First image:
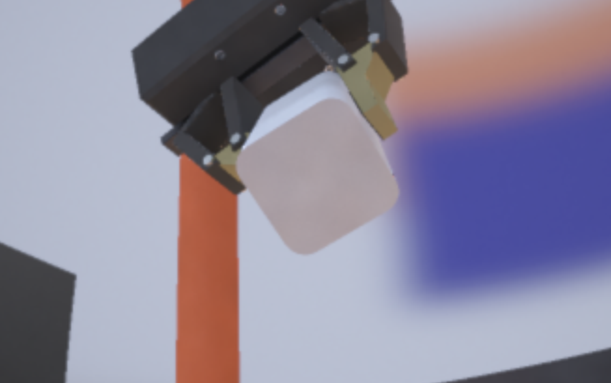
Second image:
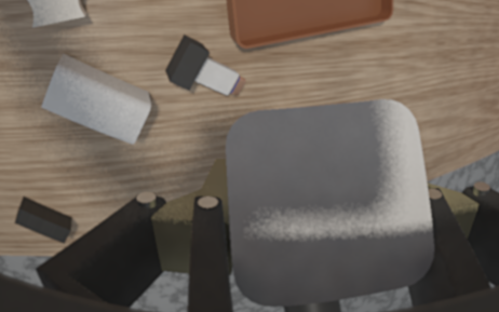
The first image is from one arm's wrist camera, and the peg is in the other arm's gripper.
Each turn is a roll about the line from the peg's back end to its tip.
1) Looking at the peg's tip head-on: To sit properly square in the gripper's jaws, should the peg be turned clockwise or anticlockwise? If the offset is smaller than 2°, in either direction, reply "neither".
Anticlockwise
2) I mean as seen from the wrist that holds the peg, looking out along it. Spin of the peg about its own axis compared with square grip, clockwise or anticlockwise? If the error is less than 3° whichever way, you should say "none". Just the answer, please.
Anticlockwise
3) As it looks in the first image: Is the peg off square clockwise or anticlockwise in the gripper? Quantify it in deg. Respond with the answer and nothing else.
Clockwise, 4°
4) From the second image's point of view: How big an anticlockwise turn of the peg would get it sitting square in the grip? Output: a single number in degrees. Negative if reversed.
-4
